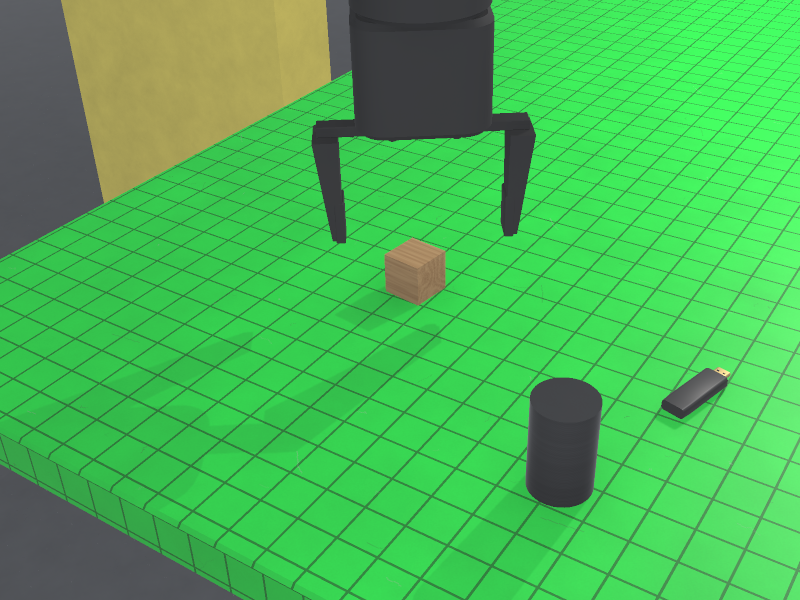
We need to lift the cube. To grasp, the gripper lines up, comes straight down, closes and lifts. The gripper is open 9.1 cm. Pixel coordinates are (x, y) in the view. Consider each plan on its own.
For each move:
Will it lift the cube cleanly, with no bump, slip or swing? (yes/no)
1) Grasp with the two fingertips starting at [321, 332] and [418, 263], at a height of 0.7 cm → yes
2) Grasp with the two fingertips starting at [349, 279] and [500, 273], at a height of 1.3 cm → yes
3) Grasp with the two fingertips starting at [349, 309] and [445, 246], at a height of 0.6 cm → yes
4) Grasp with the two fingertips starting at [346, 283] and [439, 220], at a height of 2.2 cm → yes
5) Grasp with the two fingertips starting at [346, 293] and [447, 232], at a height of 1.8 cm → yes
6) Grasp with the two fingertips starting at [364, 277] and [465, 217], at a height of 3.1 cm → no
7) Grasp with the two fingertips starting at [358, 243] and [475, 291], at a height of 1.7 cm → yes
